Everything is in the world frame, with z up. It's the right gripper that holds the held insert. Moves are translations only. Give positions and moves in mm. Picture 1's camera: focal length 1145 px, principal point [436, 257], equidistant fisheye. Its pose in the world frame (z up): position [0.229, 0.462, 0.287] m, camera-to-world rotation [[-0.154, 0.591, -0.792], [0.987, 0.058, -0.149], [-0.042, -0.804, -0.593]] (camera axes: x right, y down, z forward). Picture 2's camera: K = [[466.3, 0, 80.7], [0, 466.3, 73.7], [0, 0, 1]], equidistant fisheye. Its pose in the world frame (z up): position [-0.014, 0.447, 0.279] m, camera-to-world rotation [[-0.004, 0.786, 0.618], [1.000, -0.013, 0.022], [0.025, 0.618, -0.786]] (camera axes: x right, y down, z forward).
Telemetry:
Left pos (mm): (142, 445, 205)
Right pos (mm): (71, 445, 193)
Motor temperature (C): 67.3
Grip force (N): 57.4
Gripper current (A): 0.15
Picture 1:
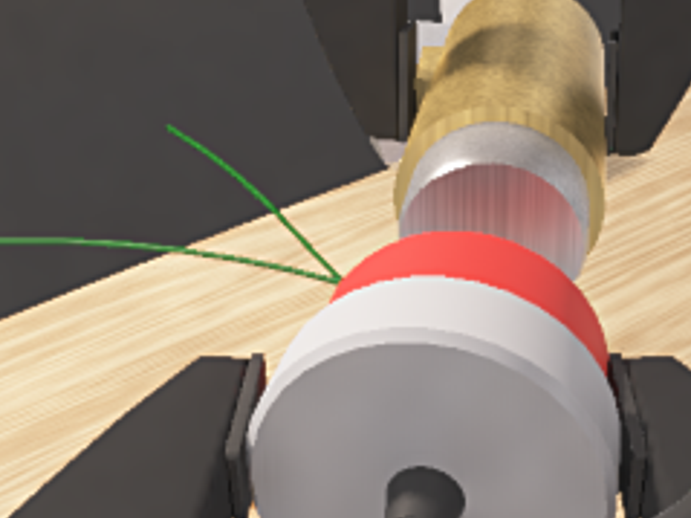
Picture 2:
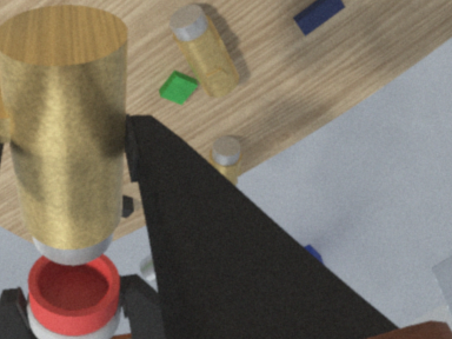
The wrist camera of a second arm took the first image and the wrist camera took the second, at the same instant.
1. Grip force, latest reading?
57.4 N
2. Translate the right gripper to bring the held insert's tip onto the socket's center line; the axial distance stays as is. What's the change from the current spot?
(0, 0, -2)
